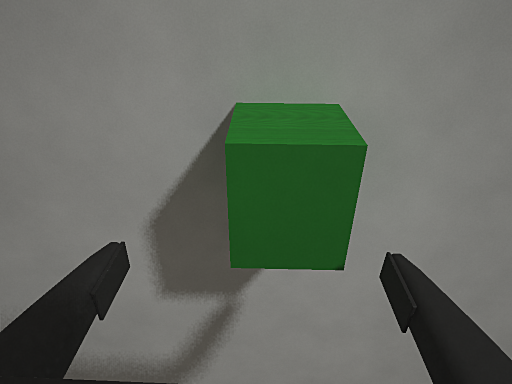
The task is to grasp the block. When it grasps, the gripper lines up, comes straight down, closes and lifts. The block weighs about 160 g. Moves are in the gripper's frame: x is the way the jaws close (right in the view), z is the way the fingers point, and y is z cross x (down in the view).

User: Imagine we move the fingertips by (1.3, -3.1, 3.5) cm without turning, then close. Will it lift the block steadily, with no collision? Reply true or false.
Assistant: true

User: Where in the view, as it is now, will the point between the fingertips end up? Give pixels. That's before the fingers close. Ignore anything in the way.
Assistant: (289, 153)

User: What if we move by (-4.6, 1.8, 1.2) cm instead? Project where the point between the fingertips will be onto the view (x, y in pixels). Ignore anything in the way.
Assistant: (156, 266)

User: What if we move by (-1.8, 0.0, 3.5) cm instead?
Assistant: (220, 209)

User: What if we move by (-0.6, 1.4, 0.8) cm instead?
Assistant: (241, 269)

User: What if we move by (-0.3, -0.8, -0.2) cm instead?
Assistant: (247, 248)

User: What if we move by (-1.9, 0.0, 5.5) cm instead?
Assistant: (222, 188)

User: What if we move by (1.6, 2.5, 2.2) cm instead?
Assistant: (285, 268)
